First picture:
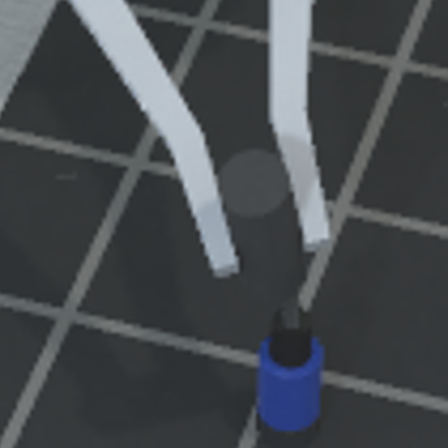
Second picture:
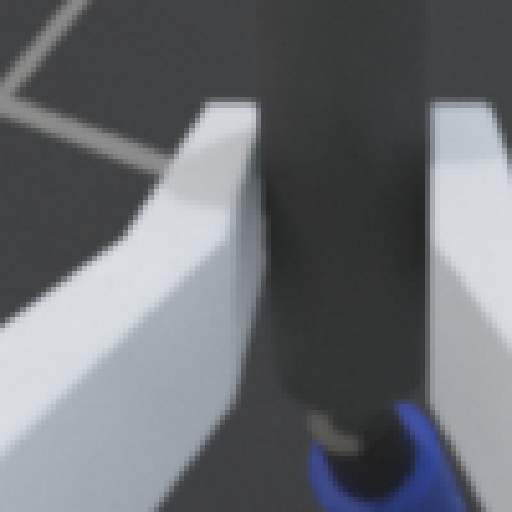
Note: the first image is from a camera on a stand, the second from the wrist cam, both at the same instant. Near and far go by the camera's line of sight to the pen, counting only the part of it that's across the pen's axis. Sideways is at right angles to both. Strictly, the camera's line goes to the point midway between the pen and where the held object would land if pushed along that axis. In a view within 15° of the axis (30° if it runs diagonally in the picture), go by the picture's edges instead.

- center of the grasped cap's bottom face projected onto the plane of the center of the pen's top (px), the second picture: (369, 398)
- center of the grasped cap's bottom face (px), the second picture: (351, 361)
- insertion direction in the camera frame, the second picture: [0.19, 0.63, 0.76]

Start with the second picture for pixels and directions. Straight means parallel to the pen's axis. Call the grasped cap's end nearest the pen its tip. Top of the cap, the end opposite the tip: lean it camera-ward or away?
Camera-ward

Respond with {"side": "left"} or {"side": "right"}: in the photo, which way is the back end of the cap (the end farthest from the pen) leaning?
{"side": "right"}

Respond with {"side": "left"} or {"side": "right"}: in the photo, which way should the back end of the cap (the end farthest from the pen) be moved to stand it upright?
{"side": "left"}
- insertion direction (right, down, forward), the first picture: [0.07, 0.60, 0.80]
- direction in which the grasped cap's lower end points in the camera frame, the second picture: [0.00, 0.83, 0.55]
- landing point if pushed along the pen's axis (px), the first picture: (274, 294)
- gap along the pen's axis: 7 mm

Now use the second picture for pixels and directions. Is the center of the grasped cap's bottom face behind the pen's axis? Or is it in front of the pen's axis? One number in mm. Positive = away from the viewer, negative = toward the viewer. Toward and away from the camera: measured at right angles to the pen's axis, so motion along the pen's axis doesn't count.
-3

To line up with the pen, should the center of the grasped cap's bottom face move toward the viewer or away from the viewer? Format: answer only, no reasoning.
away
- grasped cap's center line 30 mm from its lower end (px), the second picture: (342, 90)
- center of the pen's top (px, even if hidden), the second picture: (334, 381)
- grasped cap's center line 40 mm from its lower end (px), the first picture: (255, 191)
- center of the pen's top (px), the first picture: (292, 299)

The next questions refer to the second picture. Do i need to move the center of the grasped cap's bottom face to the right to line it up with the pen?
no

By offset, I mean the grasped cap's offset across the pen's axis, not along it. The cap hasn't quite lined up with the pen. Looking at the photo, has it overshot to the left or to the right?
It has overshot to the right.
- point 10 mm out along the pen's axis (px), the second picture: (309, 329)
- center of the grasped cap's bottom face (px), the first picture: (275, 270)
